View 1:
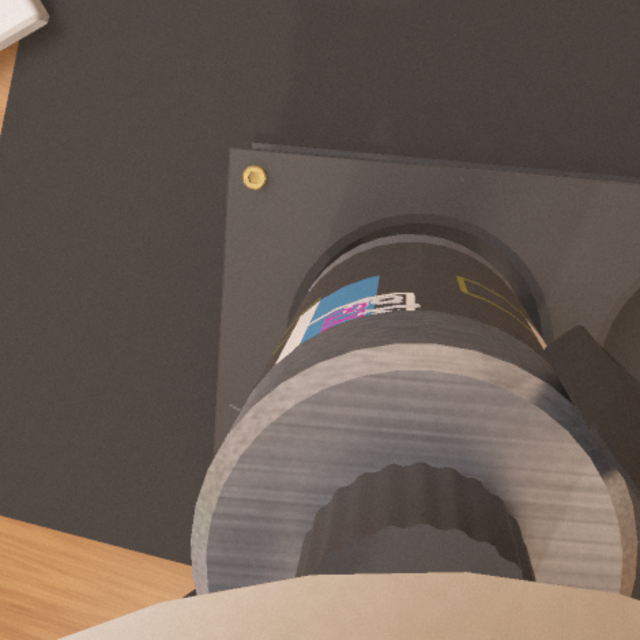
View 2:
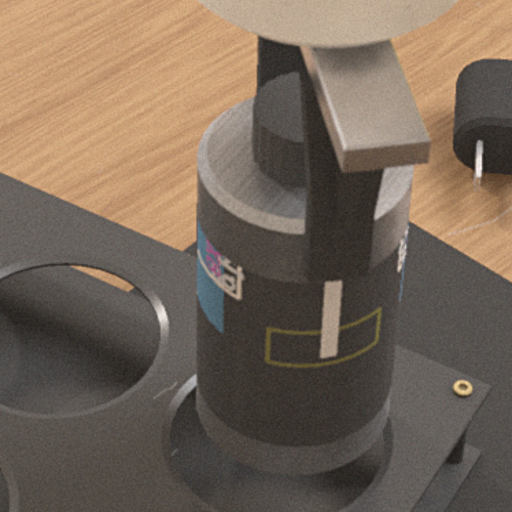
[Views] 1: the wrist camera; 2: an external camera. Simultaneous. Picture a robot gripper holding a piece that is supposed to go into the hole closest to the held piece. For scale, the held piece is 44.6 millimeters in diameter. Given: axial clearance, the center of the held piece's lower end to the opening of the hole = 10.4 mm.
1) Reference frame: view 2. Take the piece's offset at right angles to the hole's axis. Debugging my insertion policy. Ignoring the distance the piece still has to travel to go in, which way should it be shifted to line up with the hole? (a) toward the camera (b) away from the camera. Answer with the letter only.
a
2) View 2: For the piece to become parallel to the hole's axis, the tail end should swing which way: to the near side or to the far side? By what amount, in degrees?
0°
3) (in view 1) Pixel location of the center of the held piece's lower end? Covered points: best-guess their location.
(410, 348)
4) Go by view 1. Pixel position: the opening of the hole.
(419, 346)
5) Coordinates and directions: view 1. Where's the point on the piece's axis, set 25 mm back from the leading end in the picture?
(411, 391)
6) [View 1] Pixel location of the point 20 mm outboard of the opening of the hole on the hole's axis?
(421, 377)
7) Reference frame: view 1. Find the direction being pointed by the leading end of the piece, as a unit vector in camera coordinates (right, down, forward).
[0.00, -0.18, 0.98]
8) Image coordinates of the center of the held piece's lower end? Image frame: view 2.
(292, 404)
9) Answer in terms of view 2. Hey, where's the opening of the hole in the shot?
(277, 435)
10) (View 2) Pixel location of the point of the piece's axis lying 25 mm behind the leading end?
(296, 329)
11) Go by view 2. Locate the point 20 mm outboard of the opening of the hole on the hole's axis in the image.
(280, 378)
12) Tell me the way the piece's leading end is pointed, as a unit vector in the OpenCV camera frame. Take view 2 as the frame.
[-0.05, 0.76, 0.65]
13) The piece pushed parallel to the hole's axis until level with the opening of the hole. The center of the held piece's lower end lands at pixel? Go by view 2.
(291, 433)
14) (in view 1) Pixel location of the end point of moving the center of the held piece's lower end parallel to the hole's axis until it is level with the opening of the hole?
(410, 334)
